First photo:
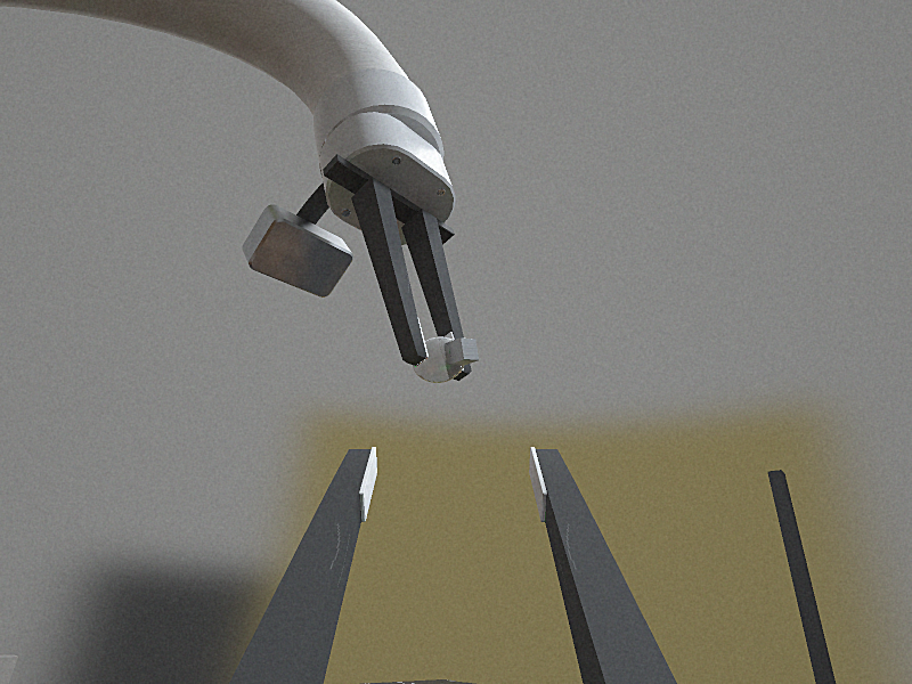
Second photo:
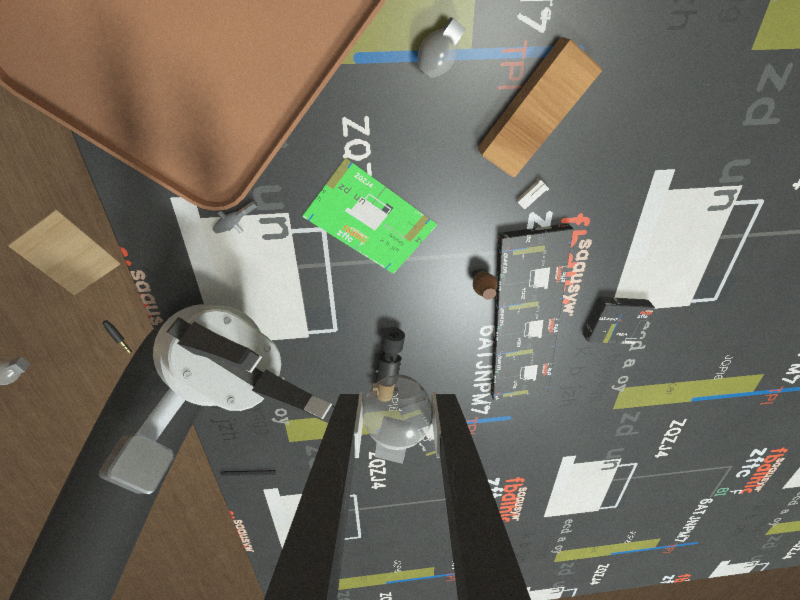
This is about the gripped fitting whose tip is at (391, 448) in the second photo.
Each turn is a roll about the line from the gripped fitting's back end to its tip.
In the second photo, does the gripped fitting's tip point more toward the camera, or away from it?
away
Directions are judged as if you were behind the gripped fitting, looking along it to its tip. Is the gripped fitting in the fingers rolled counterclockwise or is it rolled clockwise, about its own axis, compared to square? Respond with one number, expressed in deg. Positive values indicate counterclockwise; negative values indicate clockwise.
-12
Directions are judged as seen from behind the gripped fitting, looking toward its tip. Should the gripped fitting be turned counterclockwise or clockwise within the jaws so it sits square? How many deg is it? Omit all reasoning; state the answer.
counterclockwise, 12 deg
